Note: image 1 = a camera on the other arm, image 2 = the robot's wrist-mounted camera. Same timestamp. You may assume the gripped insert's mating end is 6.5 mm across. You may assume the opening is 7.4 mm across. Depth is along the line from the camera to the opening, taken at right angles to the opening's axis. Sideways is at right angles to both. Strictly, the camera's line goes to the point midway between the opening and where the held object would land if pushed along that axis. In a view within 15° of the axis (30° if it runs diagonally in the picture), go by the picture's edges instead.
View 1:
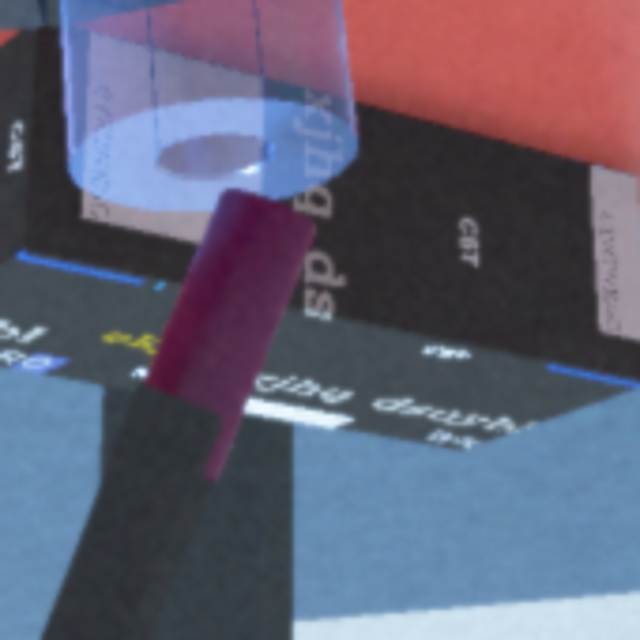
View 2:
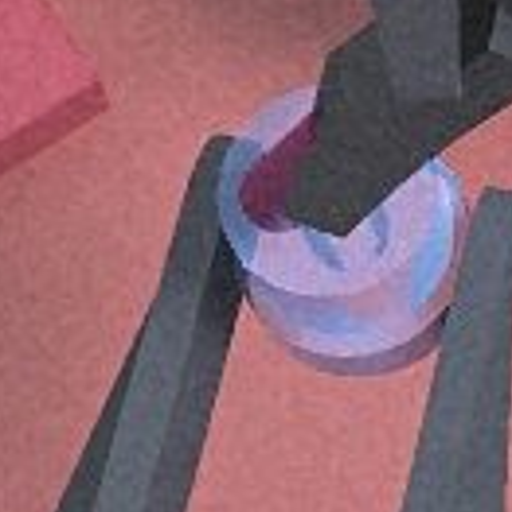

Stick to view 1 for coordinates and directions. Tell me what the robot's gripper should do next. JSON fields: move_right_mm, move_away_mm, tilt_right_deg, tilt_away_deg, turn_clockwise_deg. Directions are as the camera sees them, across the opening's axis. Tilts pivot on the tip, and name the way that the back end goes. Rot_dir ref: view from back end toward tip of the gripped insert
{"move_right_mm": -3.2, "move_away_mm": 2.8, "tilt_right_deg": 27, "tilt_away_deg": -9, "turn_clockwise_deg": 0}
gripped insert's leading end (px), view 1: (269, 208)
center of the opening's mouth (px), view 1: (214, 157)
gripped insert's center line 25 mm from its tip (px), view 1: (115, 592)
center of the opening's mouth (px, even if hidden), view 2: (328, 188)
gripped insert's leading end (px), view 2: (274, 197)
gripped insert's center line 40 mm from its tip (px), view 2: (470, 30)
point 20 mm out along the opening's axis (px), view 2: (294, 116)
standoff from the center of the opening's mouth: 5 mm
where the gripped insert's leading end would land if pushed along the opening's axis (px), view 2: (283, 213)
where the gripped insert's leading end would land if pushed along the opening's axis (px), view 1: (262, 136)
